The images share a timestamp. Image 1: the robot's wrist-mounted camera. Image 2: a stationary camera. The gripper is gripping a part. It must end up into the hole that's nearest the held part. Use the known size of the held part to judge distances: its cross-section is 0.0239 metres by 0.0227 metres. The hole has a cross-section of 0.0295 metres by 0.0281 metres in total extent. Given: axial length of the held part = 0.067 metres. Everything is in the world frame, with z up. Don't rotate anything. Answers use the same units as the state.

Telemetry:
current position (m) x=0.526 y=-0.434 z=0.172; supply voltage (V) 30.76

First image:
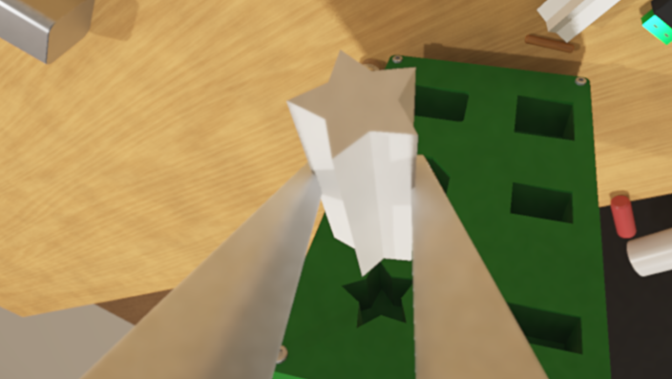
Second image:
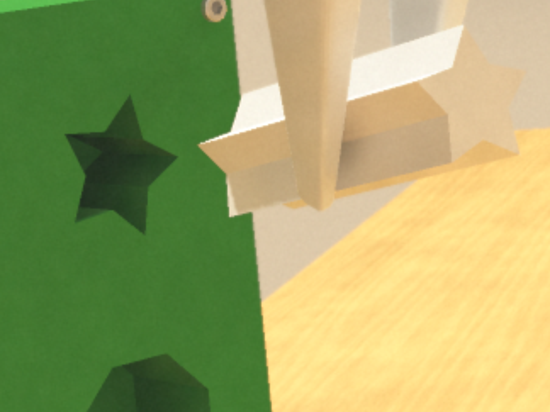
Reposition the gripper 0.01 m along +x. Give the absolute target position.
x=0.536 y=-0.434 z=0.172
